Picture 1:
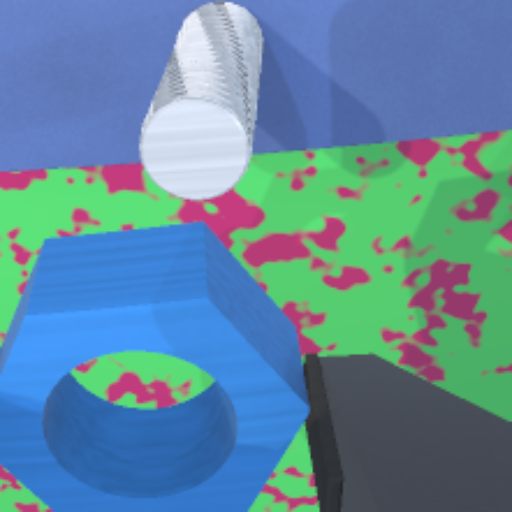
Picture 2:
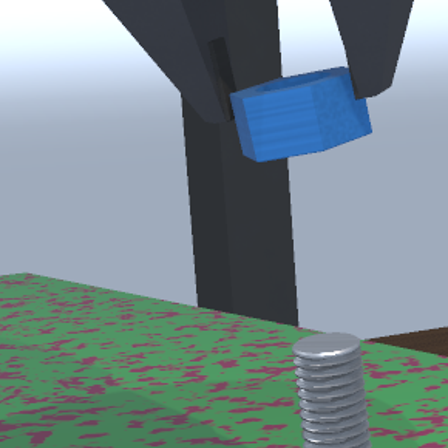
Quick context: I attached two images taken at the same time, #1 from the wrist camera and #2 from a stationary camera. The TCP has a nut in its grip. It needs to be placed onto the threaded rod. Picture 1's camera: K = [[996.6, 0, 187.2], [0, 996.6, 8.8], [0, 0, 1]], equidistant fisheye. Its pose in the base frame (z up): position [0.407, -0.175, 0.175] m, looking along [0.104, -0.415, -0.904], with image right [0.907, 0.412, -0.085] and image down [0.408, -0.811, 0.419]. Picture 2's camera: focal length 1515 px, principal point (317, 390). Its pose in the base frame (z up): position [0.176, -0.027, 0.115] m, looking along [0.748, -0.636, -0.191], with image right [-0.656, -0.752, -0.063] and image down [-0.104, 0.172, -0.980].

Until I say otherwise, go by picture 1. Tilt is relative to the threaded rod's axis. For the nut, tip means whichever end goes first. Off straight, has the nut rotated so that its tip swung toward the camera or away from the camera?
Away from the camera

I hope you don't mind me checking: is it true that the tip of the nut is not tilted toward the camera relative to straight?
Yes

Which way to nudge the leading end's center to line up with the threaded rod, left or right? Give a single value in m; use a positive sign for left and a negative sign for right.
-0.0001

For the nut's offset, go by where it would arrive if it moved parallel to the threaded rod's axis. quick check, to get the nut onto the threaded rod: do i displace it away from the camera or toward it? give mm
toward the camera, 0.9 mm

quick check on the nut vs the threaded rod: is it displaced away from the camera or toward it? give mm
away from the camera, 0.9 mm
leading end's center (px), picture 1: (144, 342)
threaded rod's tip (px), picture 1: (194, 151)
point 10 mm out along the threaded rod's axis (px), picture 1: (186, 183)
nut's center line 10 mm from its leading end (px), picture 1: (141, 404)
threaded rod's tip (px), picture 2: (326, 342)
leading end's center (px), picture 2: (307, 144)
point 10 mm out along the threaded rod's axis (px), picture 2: (321, 300)
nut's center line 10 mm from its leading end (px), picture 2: (297, 98)
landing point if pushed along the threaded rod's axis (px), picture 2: (328, 341)
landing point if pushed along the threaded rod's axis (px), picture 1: (191, 157)

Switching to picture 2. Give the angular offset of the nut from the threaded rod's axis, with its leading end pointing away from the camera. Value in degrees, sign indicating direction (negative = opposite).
-2

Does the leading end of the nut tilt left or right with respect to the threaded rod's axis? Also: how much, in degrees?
6 degrees right

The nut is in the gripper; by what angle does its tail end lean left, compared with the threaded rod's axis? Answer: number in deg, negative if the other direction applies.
6
